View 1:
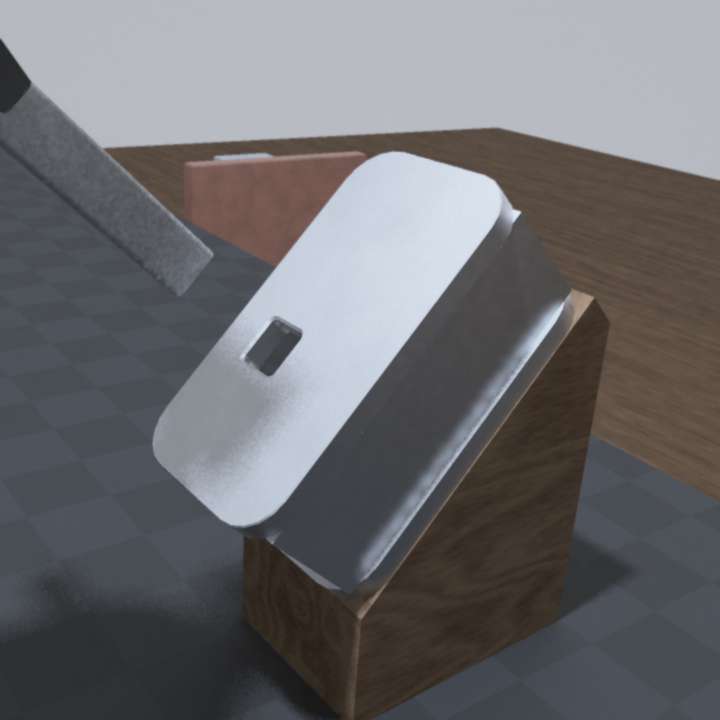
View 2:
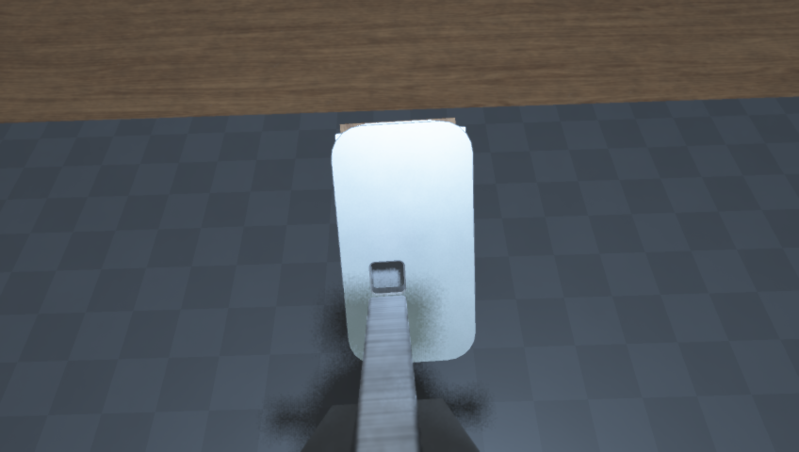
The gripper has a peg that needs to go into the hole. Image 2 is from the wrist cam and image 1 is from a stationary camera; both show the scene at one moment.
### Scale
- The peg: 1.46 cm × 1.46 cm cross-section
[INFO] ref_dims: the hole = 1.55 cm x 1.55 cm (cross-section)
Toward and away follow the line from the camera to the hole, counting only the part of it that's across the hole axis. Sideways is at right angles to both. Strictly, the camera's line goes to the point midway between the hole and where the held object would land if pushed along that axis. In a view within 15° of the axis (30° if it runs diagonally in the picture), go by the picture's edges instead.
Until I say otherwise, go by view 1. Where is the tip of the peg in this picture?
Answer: (183, 268)

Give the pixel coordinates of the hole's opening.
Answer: (271, 346)

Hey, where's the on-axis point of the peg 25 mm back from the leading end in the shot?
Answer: (116, 207)

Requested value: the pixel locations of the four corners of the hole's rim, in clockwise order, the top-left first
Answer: (273, 316), (303, 333), (269, 377), (240, 358)

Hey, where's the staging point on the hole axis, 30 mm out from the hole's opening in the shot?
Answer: (205, 286)

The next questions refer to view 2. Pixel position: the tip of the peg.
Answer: (388, 313)

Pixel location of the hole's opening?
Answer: (387, 278)

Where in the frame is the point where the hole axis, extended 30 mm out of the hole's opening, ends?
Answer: (387, 304)

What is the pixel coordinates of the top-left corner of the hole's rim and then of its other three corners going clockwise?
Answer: (370, 263), (403, 261), (404, 292), (372, 294)

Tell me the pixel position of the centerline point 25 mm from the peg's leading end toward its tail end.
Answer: (388, 345)

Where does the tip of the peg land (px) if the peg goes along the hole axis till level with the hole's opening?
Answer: (388, 278)

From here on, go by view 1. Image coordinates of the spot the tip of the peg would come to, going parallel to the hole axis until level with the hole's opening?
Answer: (271, 346)
